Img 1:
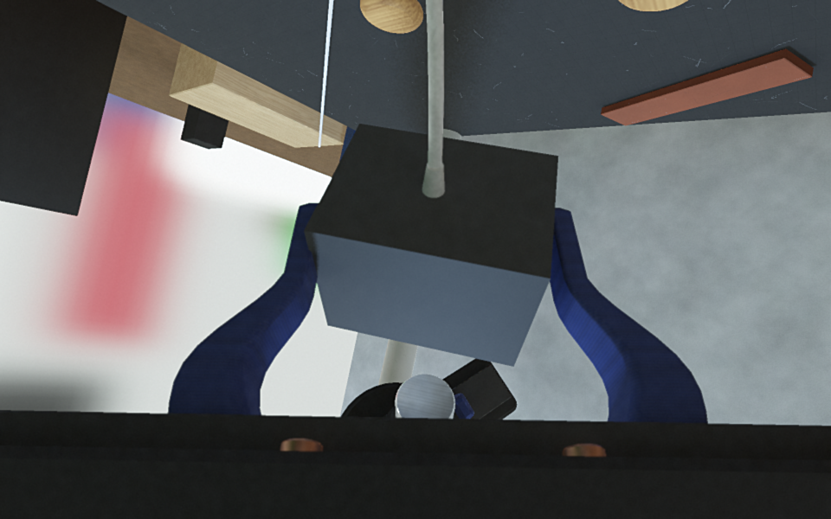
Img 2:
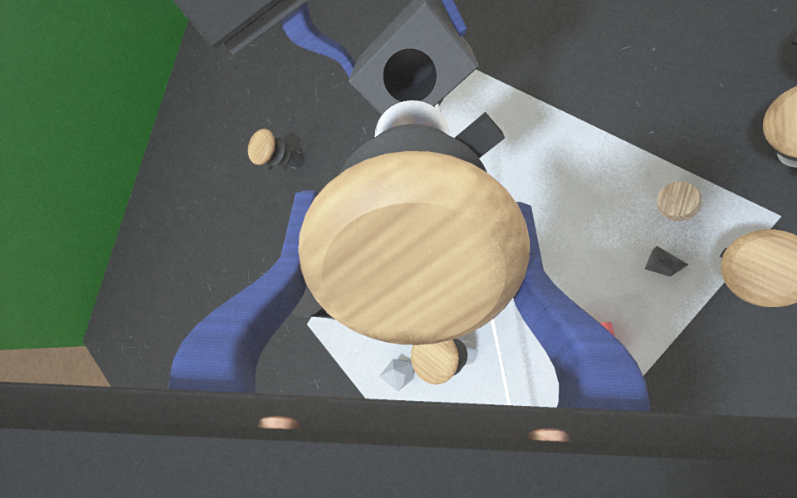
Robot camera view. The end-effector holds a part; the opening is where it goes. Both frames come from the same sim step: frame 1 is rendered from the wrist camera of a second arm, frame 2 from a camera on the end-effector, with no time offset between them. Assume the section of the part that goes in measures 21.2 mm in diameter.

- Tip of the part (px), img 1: [425, 400]
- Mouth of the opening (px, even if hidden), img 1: [426, 289]
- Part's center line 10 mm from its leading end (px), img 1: [424, 411]
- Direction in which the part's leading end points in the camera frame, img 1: [0.02, -0.63, -0.77]
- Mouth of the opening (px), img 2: [409, 76]
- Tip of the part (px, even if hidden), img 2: [412, 136]
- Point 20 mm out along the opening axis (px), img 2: [409, 93]
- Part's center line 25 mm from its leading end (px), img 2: [412, 177]
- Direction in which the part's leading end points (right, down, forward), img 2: [0.02, -0.59, 0.80]
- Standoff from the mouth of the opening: 65.4 mm
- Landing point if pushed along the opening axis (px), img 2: [411, 69]
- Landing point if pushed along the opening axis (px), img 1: [435, 297]
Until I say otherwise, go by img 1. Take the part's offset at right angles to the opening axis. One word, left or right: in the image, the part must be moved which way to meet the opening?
left
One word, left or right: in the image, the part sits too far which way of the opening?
right
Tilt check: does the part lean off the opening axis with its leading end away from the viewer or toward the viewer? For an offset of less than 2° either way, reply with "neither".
neither
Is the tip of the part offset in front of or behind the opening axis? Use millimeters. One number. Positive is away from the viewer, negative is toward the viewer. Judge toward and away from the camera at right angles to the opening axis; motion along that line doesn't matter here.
-2.0
